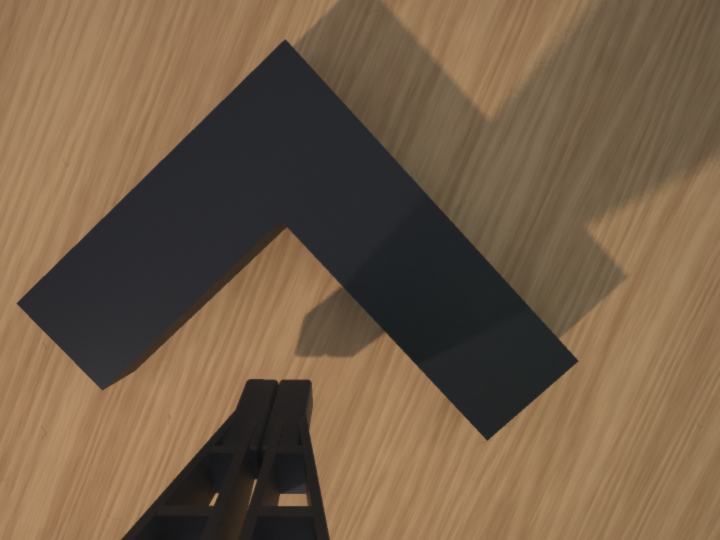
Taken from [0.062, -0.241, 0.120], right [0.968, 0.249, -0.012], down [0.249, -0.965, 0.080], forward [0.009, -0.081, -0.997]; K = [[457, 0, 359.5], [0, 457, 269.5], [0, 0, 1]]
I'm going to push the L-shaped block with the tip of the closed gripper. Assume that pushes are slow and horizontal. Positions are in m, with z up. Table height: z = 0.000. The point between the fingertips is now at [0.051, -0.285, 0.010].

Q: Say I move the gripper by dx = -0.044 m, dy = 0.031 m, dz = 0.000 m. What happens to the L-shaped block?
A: It slides, and turns clockwise by about 25° (seen from above).
